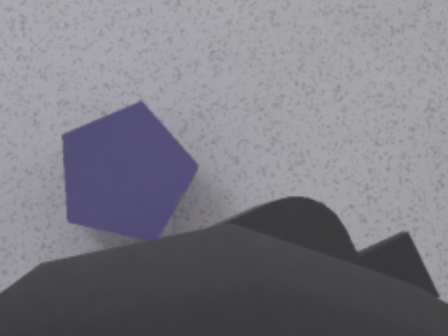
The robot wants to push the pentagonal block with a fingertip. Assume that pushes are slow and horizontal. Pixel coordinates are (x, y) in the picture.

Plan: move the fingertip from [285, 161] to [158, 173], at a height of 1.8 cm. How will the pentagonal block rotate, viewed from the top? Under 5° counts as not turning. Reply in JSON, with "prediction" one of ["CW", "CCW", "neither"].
{"prediction": "neither"}
